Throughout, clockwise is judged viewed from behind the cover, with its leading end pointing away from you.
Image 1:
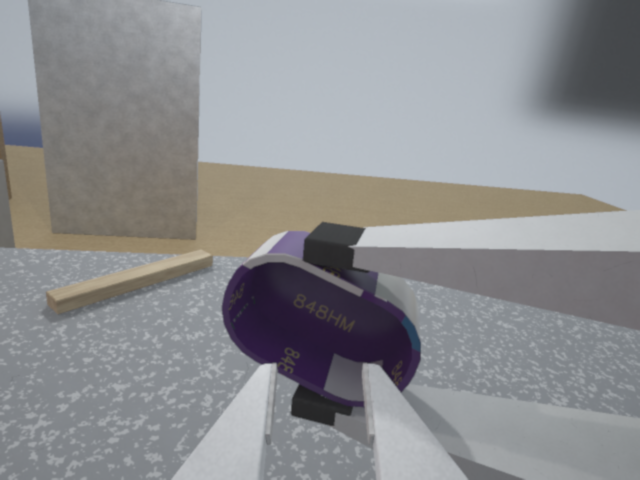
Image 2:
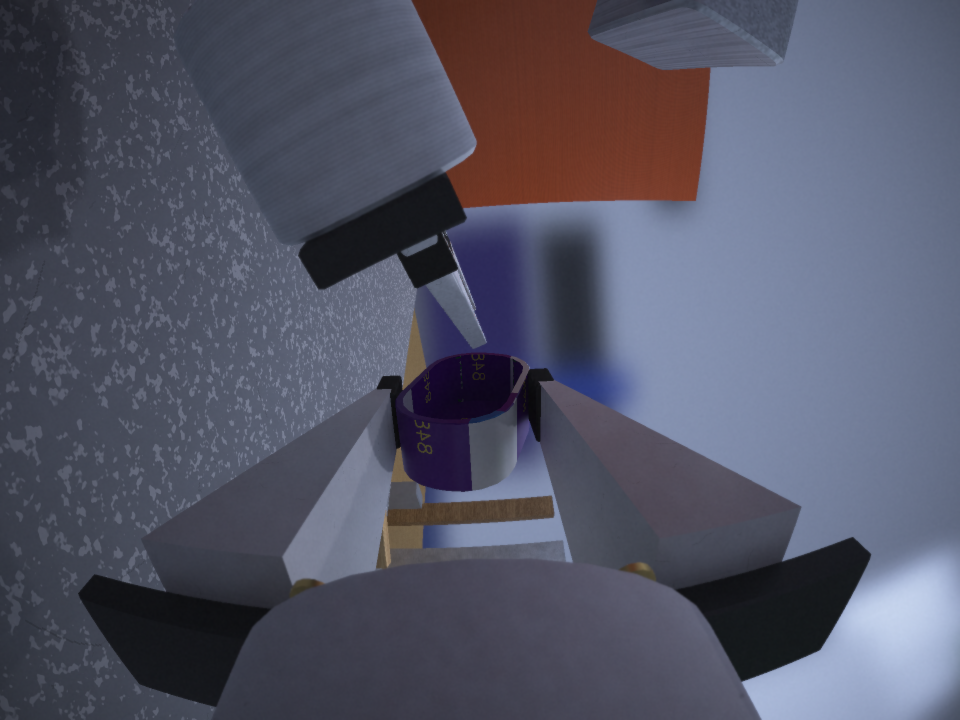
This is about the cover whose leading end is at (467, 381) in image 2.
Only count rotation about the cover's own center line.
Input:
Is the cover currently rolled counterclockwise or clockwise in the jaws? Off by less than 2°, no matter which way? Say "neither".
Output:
Counterclockwise
